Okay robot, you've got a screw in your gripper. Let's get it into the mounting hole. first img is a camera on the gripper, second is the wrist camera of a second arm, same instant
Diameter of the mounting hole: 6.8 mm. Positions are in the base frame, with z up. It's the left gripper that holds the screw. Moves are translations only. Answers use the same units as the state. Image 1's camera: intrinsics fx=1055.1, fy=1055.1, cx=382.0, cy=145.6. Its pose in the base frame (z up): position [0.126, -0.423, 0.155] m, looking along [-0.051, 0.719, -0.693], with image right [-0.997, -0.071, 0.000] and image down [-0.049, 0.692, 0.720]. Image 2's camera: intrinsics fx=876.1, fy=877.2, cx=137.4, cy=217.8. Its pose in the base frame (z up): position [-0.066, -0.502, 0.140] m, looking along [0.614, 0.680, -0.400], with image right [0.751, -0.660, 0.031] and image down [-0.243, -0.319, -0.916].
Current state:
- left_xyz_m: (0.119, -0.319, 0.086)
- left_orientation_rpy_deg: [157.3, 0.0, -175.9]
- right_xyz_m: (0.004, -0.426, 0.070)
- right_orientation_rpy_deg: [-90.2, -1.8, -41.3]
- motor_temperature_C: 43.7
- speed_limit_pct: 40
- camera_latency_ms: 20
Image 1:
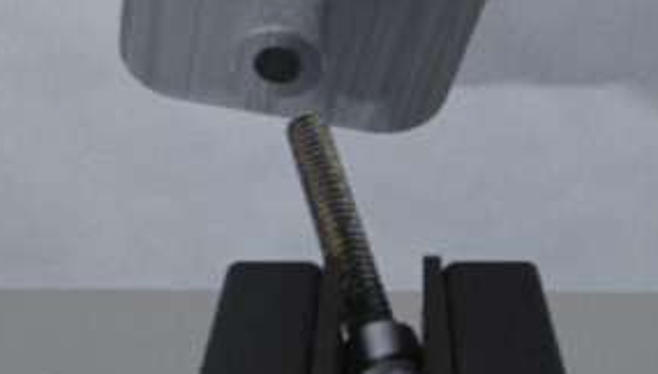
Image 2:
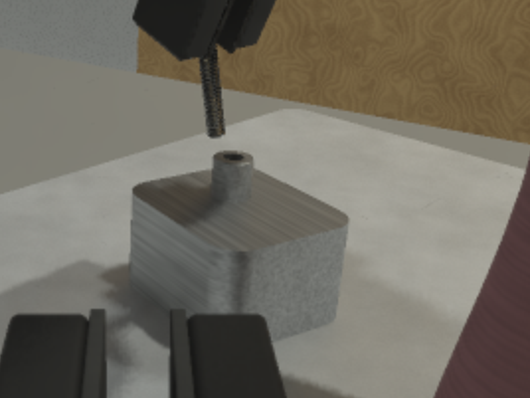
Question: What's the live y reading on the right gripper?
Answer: -0.426 m

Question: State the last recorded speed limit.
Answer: 40%

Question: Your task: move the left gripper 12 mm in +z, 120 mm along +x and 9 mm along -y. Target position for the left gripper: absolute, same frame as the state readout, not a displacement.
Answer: (0.239, -0.328, 0.098)
